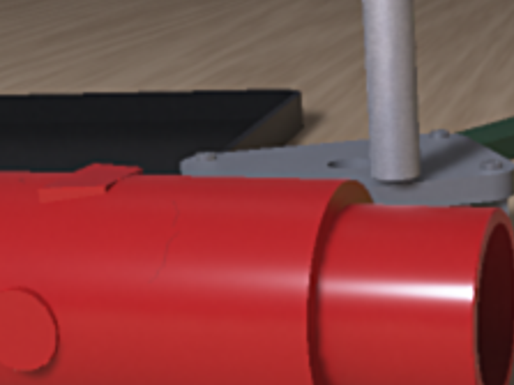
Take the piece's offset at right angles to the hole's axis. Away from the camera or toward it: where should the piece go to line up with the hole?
Away from it
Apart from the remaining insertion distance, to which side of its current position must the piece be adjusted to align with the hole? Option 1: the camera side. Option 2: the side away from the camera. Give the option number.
2
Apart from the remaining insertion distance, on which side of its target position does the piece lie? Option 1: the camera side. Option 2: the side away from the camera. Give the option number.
1
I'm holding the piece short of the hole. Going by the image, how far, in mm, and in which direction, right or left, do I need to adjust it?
9 mm, left
